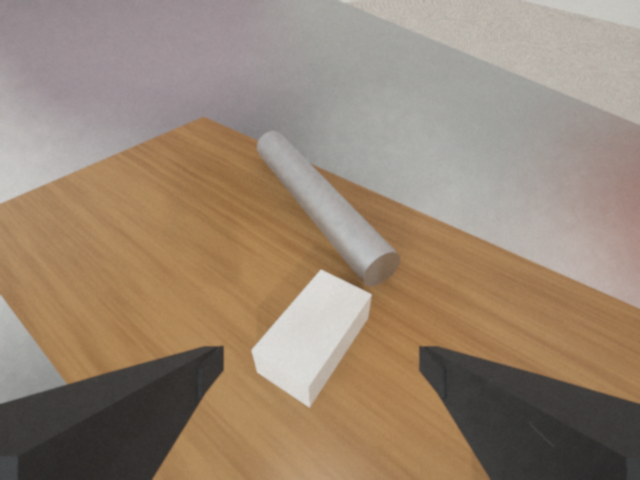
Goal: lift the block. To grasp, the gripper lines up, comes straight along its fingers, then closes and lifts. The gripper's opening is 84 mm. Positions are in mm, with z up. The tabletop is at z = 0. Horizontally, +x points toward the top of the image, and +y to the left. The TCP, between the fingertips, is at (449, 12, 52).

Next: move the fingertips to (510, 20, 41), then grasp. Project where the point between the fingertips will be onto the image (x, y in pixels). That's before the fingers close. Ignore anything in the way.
(306, 270)

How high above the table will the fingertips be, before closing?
41 mm

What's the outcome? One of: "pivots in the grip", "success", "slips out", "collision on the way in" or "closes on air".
closes on air
